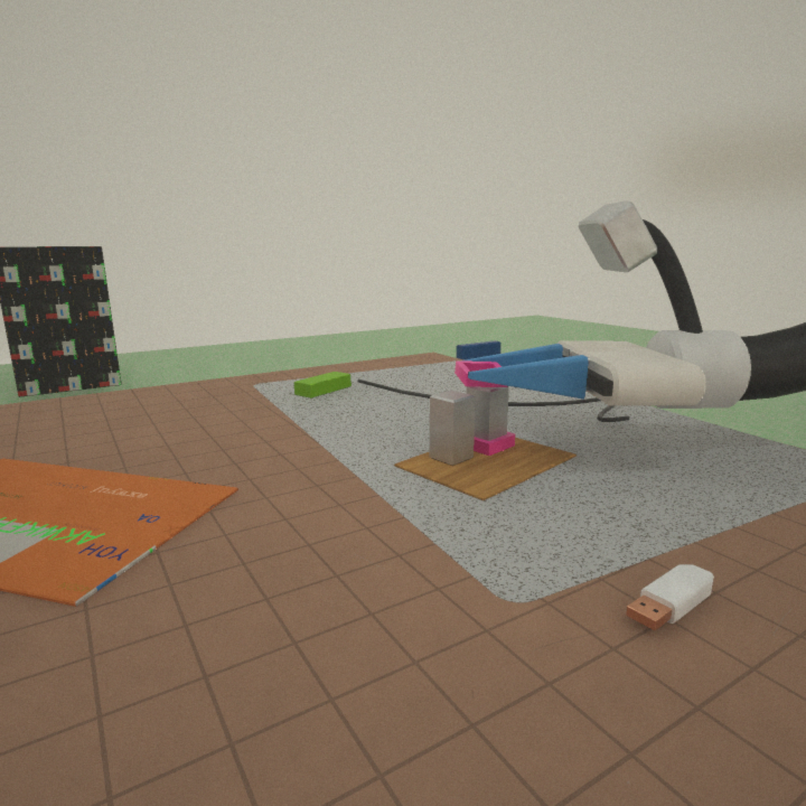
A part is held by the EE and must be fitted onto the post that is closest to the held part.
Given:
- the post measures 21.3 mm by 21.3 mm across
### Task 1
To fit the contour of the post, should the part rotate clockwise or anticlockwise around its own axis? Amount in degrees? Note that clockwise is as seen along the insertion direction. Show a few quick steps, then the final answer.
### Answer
Across its bottom, its midline runs from [459, 379] to [501, 380]
Matched to the post, that would run from [466, 383] to [494, 376]
So it's rolled about 34° clockwise
=> 34° anticlockwise
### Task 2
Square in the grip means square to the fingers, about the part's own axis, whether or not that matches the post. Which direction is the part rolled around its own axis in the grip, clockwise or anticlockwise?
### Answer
Anticlockwise
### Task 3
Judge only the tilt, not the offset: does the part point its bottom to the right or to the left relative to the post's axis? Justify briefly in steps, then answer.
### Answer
Bottom at [480, 380]
10 mm back along its center line: [482, 366]
If it were straight, that would be at [481, 366]
The difference has a component of 1.4 px to the right
At about 1.45 px/mm, that's 1.4 / 1.45 = 1.0 mm
Its rear end leans asin(1.0 / 10) = 6° that way, so its bottom points to the left
=> Left
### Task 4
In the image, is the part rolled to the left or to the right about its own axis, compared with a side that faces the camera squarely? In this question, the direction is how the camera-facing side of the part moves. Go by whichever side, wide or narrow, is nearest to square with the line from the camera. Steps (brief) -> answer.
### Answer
Across its bottom, its midline runs from [459, 379] to [501, 380]
Square to the camera, that would run from [458, 377] to [502, 382]
So it's rolled about 19° to the right
=> Right
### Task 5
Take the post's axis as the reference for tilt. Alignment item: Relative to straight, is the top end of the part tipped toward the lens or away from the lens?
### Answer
The top end is tipped 4° toward the lens.
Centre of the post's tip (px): [487, 385]
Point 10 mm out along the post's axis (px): [488, 371]
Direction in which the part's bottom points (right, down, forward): [-0.08, 0.93, 0.35]
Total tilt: 7°
